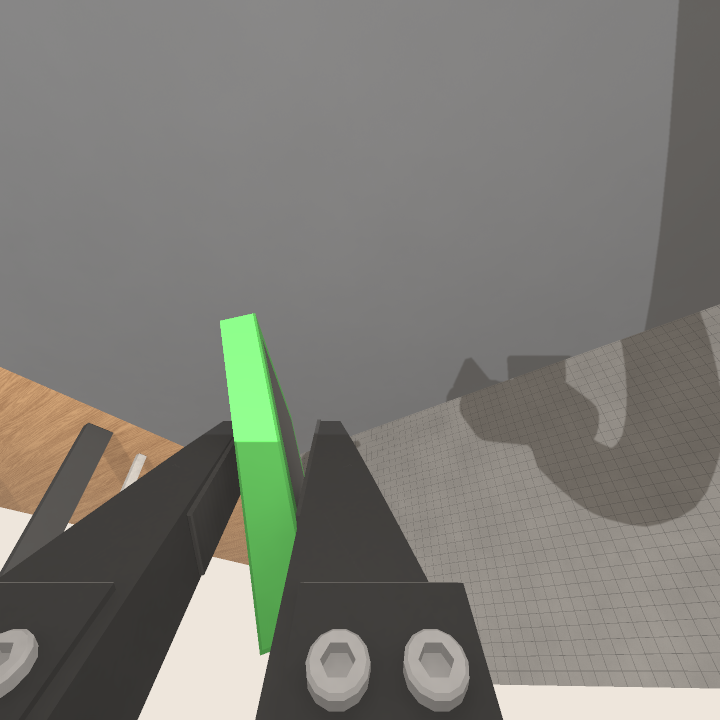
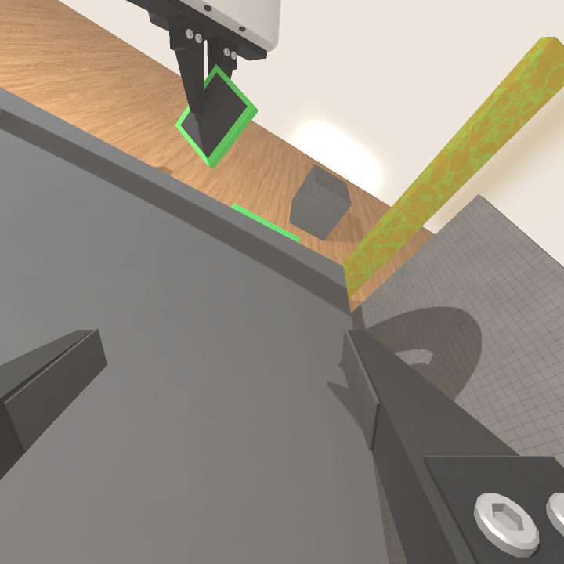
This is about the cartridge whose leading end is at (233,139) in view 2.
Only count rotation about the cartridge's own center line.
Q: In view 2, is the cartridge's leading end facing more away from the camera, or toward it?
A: Toward
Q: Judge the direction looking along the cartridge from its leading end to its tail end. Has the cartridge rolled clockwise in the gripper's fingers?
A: Yes
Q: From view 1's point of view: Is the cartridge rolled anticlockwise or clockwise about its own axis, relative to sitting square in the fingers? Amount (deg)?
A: 17° anticlockwise
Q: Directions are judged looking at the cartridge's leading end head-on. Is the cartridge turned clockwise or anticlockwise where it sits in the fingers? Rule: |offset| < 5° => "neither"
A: Clockwise
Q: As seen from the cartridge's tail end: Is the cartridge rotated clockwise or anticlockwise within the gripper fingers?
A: Anticlockwise
